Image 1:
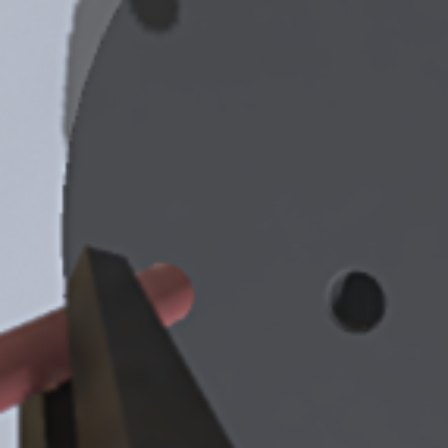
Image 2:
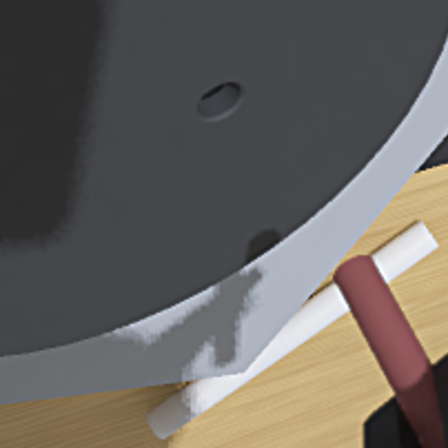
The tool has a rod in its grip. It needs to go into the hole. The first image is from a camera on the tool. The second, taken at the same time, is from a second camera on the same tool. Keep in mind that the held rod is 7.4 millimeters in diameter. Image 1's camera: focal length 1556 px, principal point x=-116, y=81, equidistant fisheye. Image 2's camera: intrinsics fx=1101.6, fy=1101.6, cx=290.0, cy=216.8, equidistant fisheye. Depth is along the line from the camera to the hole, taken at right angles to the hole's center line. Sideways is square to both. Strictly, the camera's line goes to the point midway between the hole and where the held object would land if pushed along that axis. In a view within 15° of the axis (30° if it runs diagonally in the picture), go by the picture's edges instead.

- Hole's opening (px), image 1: x=355, y=300
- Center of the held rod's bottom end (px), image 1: x=165, y=292
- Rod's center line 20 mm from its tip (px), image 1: x=96, y=326
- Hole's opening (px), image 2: x=220, y=102
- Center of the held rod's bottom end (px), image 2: x=353, y=269
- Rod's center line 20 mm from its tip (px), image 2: x=407, y=367
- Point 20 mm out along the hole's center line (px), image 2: x=276, y=189
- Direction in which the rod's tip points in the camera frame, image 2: [-0.39, -0.75, 0.54]
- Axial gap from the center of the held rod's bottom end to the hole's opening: 33.1 mm
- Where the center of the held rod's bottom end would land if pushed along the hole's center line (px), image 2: x=259, y=126
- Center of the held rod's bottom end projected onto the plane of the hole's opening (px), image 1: x=279, y=250

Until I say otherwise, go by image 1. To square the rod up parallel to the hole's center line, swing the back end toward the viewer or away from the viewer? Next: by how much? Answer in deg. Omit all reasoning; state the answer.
6° away

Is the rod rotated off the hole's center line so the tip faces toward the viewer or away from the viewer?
Away

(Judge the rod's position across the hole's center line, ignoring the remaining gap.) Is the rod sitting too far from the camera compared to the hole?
Yes

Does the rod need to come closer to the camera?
Yes.

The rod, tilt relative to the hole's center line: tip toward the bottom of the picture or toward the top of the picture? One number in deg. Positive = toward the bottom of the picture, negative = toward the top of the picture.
-3

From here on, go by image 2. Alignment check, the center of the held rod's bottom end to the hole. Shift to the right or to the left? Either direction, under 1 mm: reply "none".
Left

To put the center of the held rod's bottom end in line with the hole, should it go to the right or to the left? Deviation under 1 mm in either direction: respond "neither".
Left
